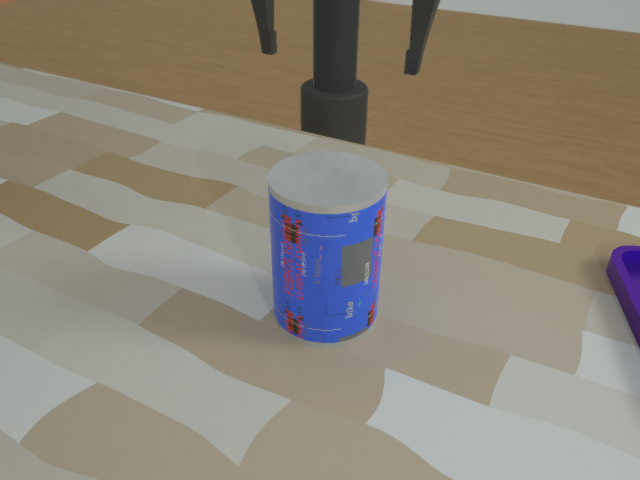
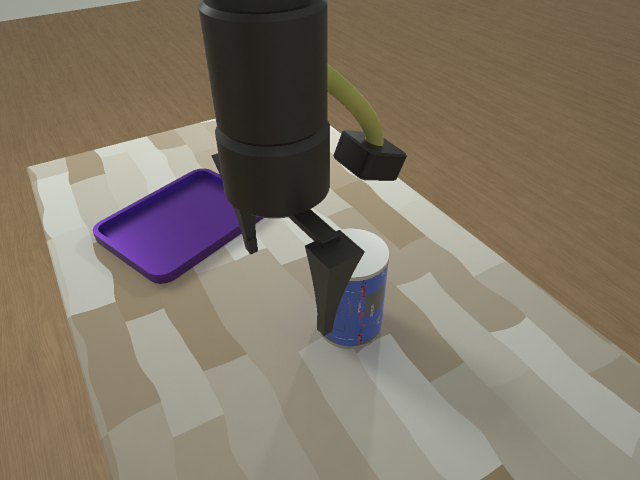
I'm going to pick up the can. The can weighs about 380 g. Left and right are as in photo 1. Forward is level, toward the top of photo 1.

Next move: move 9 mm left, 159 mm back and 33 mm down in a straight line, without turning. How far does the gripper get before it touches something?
All the way
